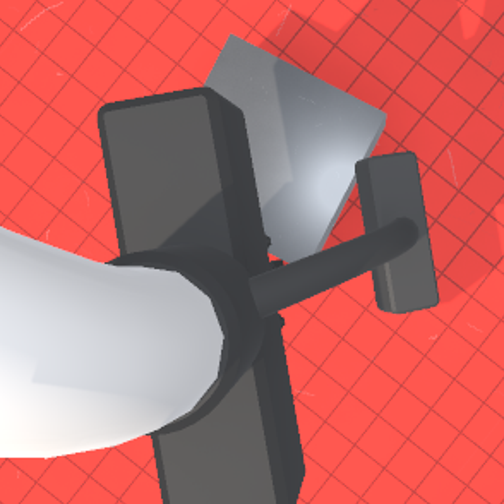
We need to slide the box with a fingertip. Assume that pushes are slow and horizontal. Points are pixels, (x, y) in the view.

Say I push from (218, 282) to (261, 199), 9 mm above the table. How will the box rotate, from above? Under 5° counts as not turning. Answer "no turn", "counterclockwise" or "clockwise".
no turn
